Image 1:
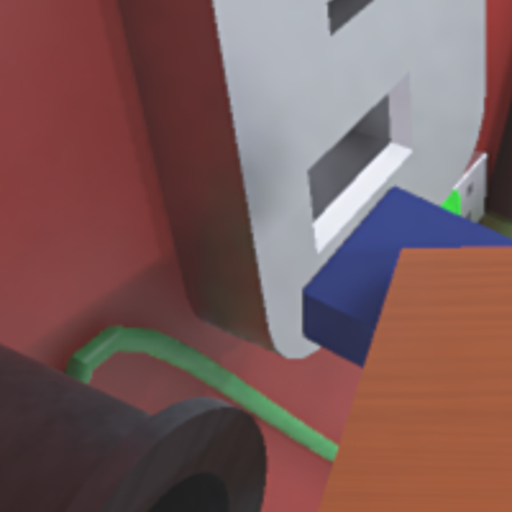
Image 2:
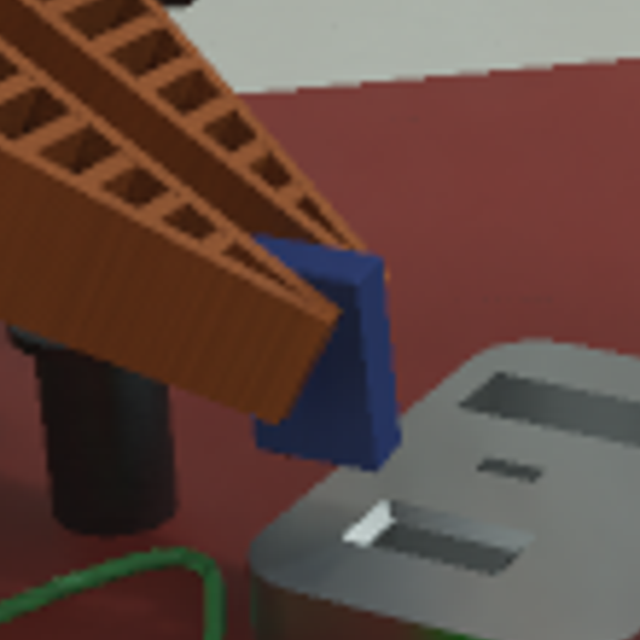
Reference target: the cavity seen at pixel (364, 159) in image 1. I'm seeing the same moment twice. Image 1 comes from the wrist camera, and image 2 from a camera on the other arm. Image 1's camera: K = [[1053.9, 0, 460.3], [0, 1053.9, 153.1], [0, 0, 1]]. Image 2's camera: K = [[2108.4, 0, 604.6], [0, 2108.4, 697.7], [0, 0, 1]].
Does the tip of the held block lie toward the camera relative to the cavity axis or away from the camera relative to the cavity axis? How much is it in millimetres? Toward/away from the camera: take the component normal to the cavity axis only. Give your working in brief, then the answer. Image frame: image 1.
Image 1: tip at (346, 257), cavity at (364, 159)
Image 2: tip at (329, 448), cavity at (440, 536)
Let g be the gap along the axis, d the offset away from image 1's camera, and s the offset downward in image 1
s ≈ 10.2 mm
In image 1 it looks 1.2 mm out along the axis: 0.89 g + 0.45 d - 0.02 s = 1.2
In image 2 it looks 10.6 mm out along the axis: 0.88 g - 0.45 d - 0.14 s = 10.6
Solving: g = 7.6 mm, d = -11.9 mm
Final answer: 11.9 mm toward
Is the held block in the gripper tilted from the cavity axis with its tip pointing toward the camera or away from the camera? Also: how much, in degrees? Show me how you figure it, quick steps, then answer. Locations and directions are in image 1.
Tip at (346, 257)
10 mm back along its center line: (435, 301)
If it were straight, that would be at (436, 290)
The difference has a component of 4.0 px away from the camera
At about 3.81 px/mm, that's 4.0 / 3.81 = 1.0 mm
Its rear end leans asin(1.0 / 10) = 6° that way, so its tip points toward the camera
Final answer: 6° toward
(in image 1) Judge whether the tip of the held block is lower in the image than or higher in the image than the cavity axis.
Lower
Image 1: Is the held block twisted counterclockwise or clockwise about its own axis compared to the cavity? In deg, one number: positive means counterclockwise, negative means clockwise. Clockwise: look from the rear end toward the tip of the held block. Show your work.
Across its tip, its midline runs from (301, 309) to (386, 209)
Matched to the cavity, that would run from (301, 307) to (386, 212)
So it's rolled about 3° counterclockwise
Final answer: 3
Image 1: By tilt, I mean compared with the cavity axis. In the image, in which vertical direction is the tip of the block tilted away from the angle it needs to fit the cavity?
Up
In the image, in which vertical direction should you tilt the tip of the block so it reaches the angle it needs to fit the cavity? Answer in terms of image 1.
Down
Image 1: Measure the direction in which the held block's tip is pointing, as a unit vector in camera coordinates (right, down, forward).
[-0.88, -0.39, 0.28]
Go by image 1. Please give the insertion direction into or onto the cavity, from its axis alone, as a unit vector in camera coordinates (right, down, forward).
[-0.89, -0.27, 0.37]
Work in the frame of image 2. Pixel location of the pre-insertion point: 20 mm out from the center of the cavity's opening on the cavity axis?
(438, 383)
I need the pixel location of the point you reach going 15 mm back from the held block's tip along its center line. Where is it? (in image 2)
(315, 340)
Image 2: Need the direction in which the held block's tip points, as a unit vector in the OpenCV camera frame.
[0.02, 0.76, 0.65]
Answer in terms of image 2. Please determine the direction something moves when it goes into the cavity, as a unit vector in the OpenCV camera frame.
[-0.03, 0.84, 0.54]
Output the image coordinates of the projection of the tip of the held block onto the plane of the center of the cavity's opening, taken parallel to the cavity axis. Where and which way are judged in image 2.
(331, 504)
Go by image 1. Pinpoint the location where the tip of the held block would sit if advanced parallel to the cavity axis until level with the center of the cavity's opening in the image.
(282, 233)
